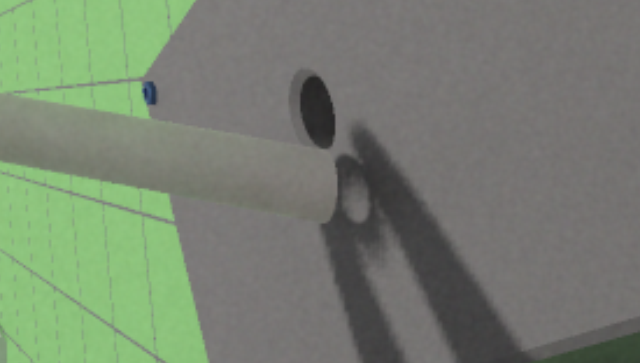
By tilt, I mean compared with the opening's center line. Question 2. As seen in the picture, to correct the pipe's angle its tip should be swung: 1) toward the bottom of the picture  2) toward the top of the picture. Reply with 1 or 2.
2
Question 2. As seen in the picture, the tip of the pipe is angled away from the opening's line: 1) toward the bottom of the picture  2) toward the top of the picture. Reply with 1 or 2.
1
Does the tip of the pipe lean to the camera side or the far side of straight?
It leans to the camera side, by 8°.
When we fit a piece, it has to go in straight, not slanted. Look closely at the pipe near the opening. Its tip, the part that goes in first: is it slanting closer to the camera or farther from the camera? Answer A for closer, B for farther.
A
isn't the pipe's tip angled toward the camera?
yes
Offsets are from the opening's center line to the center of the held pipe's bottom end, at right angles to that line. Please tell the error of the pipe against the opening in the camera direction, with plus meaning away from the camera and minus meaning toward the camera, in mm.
-6 mm
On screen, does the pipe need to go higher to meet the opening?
Yes
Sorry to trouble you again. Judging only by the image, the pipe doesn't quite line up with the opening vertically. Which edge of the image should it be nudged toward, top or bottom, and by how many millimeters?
Top, 9 mm
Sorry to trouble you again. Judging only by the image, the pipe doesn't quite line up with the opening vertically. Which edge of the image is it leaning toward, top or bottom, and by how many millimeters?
Bottom, 9 mm
